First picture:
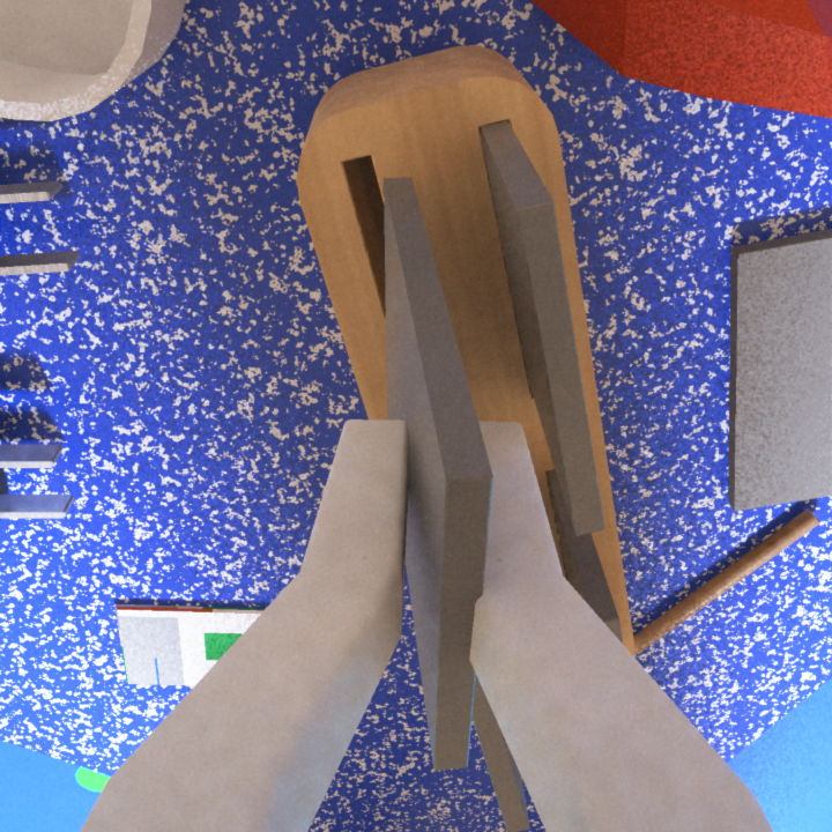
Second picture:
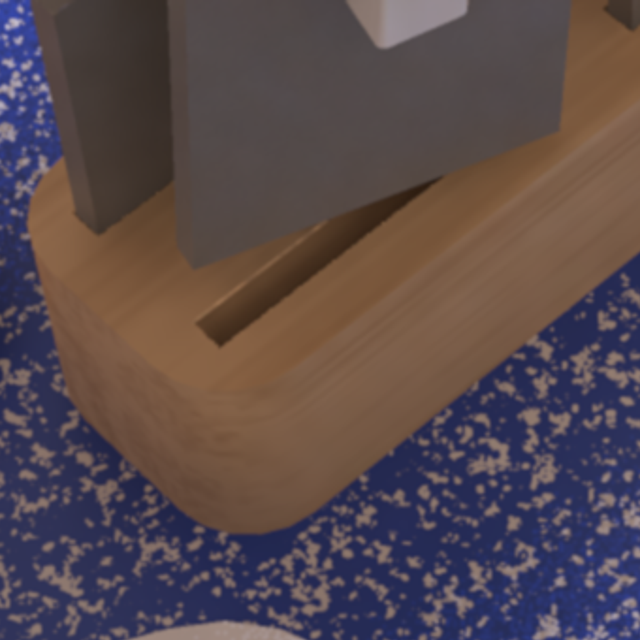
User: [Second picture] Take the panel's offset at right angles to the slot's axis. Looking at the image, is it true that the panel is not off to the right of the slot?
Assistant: No
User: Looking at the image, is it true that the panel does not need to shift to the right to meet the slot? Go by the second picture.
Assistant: Yes
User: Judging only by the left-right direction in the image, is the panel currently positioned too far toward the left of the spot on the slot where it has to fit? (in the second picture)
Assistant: No
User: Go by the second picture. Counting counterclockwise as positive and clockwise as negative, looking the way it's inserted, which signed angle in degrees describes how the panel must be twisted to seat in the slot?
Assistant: 13°
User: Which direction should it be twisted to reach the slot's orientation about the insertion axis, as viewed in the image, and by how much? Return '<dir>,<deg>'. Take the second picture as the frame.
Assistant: counterclockwise,13
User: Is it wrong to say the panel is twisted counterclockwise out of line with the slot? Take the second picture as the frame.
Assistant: Yes
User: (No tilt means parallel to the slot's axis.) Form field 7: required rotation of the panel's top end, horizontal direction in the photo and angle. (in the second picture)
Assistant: Left, 5°
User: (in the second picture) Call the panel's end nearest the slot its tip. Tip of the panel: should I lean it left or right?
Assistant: Right.
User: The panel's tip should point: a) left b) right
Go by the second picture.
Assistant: b
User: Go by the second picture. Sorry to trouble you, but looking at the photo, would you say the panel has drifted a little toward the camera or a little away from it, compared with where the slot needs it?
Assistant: away
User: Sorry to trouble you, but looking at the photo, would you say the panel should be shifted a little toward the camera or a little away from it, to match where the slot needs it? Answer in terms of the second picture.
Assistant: toward
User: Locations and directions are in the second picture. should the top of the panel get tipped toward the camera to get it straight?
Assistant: yes
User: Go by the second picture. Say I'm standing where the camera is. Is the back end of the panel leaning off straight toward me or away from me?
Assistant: Away
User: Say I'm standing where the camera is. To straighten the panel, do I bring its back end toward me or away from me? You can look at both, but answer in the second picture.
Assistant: Toward
